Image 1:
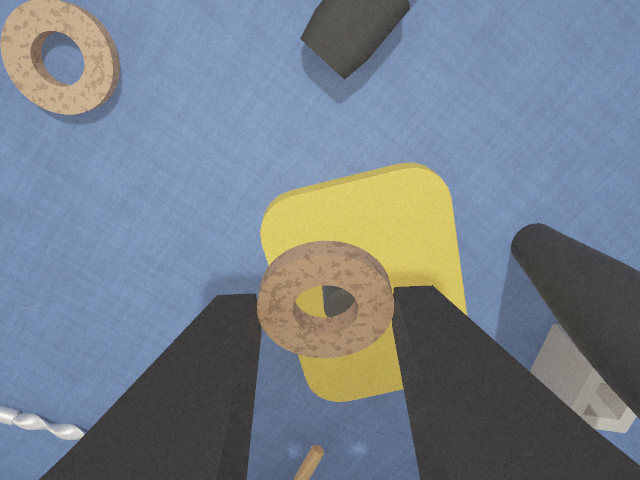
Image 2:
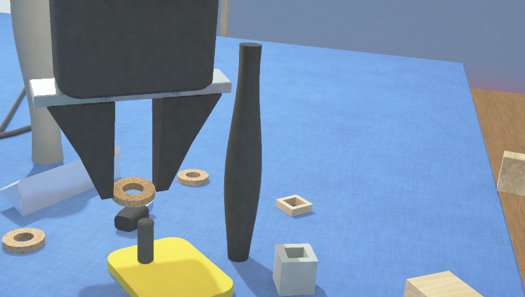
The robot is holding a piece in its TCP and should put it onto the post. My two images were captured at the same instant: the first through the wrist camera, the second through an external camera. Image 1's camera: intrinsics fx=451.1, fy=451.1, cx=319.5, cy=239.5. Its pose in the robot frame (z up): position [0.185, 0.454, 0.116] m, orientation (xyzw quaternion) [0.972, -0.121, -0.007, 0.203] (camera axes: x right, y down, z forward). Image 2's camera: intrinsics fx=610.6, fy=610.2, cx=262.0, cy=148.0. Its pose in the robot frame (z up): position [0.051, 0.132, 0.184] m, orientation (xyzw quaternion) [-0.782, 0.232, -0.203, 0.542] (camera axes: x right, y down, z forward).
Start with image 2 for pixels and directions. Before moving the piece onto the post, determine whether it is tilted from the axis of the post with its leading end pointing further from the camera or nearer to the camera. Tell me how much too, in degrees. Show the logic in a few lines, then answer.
If it were straight, the piece would be seen about 66° from end-on
It's seen about 56° from end-on
Its tail end leans 66 - 56 = 10° nearer to the camera, so its leading end points further from the camera
Answer: Further, 10°
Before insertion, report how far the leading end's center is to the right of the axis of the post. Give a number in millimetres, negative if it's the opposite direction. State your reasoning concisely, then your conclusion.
Leading end at (133, 195), post at (145, 220)
Gap along the axis ≈ 10.9 mm
Pushed straight on, it lands at (133, 213)
Its miss has a component of 12.4 px to the left
Scale that way ≈ 1.89 px/mm
Offset = 12.4 / 1.89 = 6.6 mm
Answer: -6.6
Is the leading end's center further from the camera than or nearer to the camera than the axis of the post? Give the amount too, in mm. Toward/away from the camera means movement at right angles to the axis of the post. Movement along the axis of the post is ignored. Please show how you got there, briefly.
Image 2: leading end at (133, 195), post at (145, 220)
Image 1: leading end at (325, 294), post at (344, 309)
Let g be the gap along the axis, d the offset away from image 2's camera, and s the offset to the right in image 2
s ≈ -6.6 mm
In image 2 it looks 13.7 mm out along the axis: 0.9 g + 0.44 d = 13.7
In image 1 it looks -3.2 mm out along the axis: 0.54 g - 0.79 d + 0.29 s = -3.2
Solving: g = 10.8 mm, d = 9.0 mm
Answer: Further, 9.0 mm
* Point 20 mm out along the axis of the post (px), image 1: (355, 372)
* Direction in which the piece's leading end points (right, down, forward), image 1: [-0.02, -0.55, 0.84]
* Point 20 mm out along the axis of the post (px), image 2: (145, 186)
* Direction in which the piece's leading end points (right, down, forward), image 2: [-0.11, 0.87, 0.48]
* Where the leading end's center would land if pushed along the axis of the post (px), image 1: (322, 266)
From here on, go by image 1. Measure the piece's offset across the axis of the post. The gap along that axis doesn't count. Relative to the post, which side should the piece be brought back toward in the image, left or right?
Right
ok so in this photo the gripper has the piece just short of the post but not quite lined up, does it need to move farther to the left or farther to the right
farther to the right
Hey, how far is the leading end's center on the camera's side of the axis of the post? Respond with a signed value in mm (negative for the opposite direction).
+10.6
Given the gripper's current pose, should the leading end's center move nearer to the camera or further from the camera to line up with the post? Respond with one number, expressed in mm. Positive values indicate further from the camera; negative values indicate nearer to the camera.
+10.6
